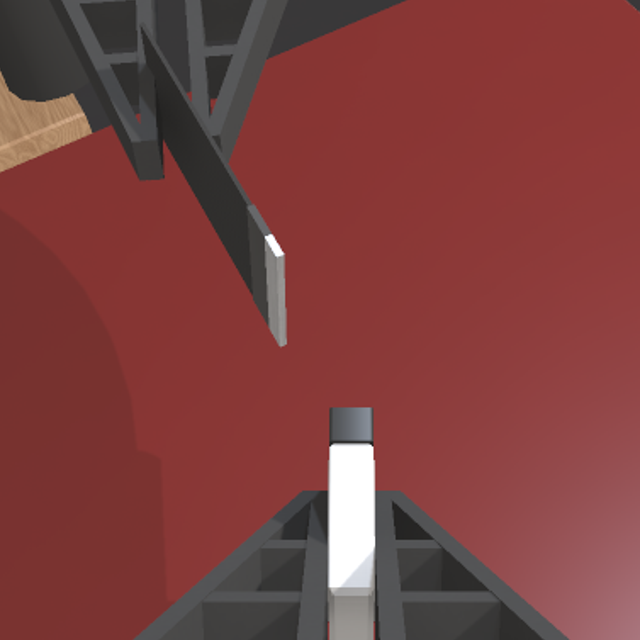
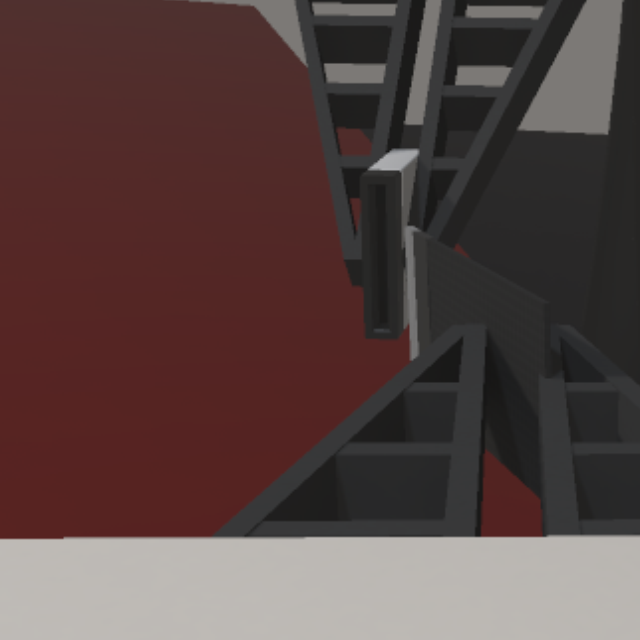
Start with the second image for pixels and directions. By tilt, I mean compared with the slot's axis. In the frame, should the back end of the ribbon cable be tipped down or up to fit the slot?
down
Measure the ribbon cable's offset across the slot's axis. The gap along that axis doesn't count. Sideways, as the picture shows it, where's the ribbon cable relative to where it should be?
Too far right
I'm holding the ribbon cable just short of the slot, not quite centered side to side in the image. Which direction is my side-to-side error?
Rightward.
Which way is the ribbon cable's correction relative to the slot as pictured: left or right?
Left
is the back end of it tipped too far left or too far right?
right
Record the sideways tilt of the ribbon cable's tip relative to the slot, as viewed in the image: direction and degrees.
Left, 27°
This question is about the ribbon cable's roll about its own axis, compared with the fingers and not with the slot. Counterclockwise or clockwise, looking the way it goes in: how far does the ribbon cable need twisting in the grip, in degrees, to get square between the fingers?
clockwise, 2 degrees
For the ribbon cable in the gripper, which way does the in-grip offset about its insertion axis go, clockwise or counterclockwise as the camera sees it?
counterclockwise
